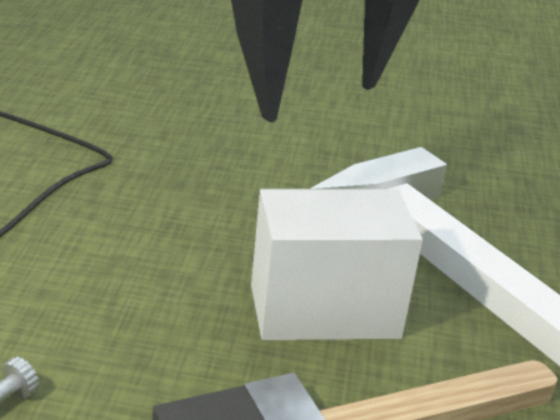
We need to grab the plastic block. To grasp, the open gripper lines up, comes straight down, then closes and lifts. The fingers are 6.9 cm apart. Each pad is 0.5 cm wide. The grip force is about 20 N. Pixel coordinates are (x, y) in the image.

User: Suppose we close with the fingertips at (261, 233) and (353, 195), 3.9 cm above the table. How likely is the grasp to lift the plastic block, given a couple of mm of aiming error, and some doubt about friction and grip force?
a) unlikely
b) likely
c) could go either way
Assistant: a
